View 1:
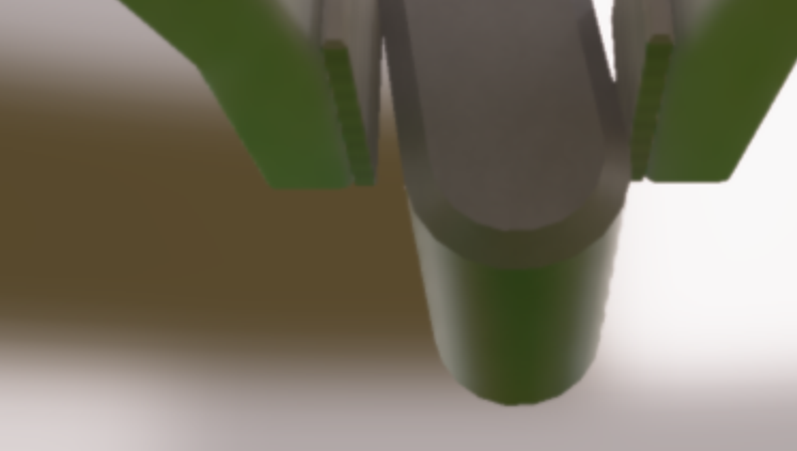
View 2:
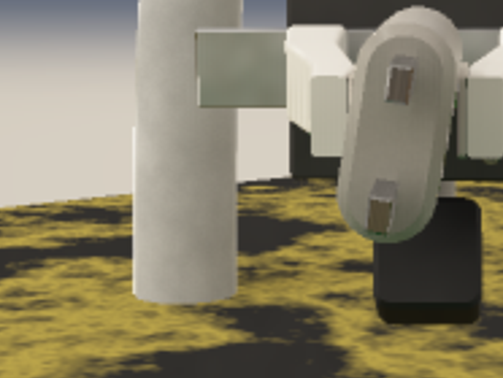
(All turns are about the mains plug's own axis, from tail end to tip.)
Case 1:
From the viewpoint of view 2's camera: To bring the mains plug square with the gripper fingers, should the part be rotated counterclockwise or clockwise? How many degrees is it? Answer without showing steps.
counterclockwise, 9°

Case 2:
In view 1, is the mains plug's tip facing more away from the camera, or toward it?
away

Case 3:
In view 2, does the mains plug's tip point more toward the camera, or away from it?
toward

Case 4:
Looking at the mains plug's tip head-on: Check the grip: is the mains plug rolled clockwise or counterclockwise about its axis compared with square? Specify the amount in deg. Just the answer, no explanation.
clockwise, 9°
